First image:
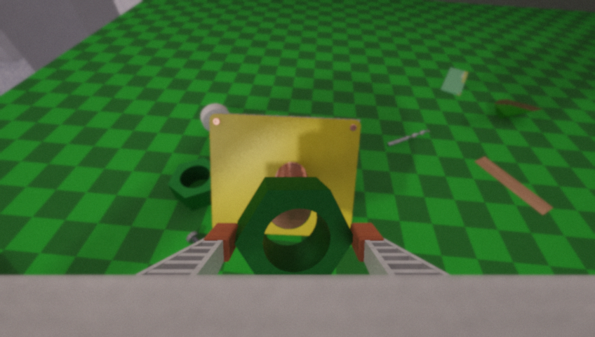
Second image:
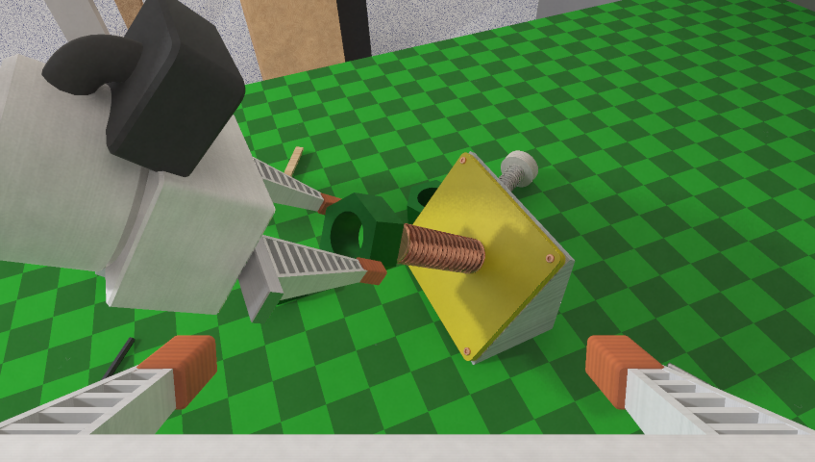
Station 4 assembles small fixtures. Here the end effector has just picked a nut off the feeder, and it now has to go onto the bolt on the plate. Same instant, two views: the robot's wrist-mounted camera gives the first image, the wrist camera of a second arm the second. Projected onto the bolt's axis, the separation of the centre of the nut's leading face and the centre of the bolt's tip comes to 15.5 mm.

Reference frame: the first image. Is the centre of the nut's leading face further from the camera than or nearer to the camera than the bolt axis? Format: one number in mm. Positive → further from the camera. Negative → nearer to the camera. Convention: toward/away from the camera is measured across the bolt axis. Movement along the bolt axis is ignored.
-1.2
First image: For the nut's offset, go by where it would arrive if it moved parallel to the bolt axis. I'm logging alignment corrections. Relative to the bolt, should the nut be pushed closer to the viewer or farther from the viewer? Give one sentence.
It should be pushed farther from the viewer.
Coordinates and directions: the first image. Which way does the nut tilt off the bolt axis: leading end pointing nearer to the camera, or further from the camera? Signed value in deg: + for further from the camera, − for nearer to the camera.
1
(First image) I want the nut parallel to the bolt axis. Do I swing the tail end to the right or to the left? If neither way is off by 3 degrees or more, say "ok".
Left
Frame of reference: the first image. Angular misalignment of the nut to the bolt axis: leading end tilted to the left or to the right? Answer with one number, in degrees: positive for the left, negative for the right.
10
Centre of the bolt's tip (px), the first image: (288, 208)
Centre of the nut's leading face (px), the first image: (289, 219)
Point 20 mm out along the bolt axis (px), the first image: (287, 226)
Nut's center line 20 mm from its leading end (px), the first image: (297, 240)
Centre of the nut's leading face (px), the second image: (374, 237)
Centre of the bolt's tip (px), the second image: (395, 242)
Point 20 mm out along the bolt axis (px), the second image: (366, 236)
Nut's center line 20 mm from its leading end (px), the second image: (346, 235)
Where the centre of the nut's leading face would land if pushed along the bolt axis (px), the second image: (396, 241)
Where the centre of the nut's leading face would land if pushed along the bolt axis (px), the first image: (290, 206)
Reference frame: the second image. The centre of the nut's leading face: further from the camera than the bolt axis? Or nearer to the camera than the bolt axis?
Nearer
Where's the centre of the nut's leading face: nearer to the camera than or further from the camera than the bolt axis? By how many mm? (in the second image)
Nearer, 1.2 mm
